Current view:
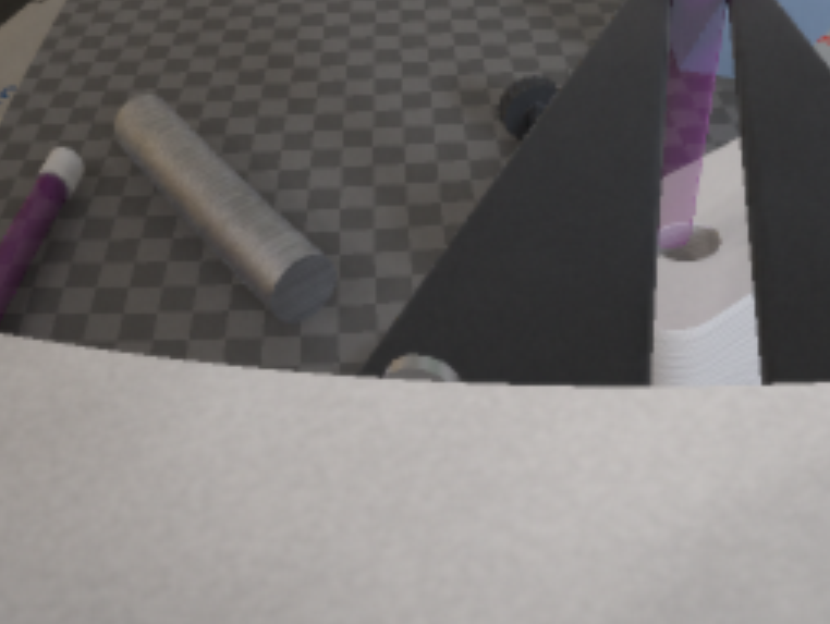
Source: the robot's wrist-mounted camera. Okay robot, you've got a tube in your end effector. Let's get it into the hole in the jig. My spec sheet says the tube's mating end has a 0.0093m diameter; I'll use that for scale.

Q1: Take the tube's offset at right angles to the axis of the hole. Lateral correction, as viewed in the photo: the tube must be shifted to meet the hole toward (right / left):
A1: Right
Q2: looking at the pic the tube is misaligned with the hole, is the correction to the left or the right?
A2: to the right
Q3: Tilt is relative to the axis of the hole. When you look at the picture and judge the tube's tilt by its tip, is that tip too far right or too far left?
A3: The tip is too far left.
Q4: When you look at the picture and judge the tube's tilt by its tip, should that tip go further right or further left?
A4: The tip should go further right.
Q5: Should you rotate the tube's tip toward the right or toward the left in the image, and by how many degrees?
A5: Toward the right, 8°
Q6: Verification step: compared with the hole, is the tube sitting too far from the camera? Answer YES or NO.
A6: NO
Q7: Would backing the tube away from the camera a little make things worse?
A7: No
